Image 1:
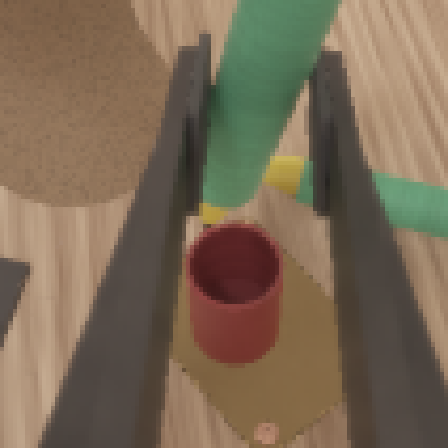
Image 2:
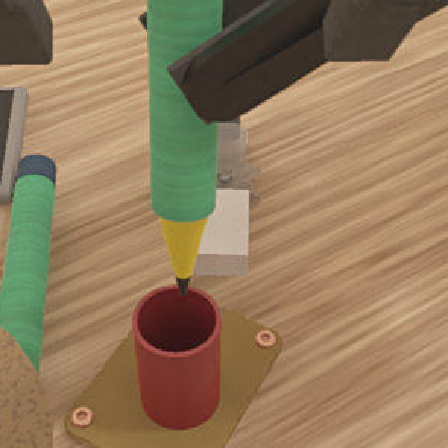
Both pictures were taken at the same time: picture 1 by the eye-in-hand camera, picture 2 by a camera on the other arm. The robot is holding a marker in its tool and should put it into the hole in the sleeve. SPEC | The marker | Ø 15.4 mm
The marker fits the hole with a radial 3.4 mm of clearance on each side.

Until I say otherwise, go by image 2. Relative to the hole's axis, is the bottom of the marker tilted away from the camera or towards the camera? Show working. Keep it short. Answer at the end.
If it were straight, the marker would be seen about 38° from end-on
It's seen about 50° from end-on
Its top leans 50 - 38 = 12° away from the camera, so its bottom points towards the camera
Answer: towards
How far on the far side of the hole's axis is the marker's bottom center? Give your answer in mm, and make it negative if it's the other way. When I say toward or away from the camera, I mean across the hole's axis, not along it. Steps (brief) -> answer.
Image 2: bottom at (182, 294), hole at (176, 319)
Image 1: bottom at (205, 227), hole at (234, 265)
Let g be the gap along the axis, d the offset away from image 2's camera, and s the offset to the right in image 2
s ≈ 2.0 mm
In image 2 it looks 6.3 mm out along the axis: 0.59 g + 0.8 d - 0.01 s = 6.3
In image 1 it looks -6.7 mm across the axis (right is positive): 0.94 d - 0.33 s = -6.7
Solving: g = 19.4 mm, d = -6.4 mm
Answer: -6.4
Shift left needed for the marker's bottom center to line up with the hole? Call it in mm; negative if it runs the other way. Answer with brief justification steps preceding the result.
Bottom at (182, 294), hole at (176, 319)
Gap along the axis ≈ 19.3 mm
Pushed straight in, it lands at (184, 337)
Its miss has a component of 7.2 px right
Scale that way ≈ 3.63 px/mm
Offset = 7.2 / 3.63 = 2.0 mm
Answer: 2.0
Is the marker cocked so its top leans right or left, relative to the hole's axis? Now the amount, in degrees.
right, 2°
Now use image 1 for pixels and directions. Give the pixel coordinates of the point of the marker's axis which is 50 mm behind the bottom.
(243, 123)
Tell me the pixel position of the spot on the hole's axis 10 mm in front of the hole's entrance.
(234, 246)
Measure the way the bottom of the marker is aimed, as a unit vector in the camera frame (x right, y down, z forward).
[-0.19, 0.60, 0.78]
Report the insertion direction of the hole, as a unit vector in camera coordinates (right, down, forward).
[-0.01, 0.68, 0.73]
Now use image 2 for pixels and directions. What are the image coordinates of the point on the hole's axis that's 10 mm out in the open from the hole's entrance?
(175, 296)
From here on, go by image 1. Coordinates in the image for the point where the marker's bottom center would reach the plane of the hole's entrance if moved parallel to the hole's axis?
(207, 264)
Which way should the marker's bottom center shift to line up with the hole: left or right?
right
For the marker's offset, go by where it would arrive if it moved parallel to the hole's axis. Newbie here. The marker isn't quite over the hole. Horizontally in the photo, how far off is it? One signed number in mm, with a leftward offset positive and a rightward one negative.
+6.7 mm
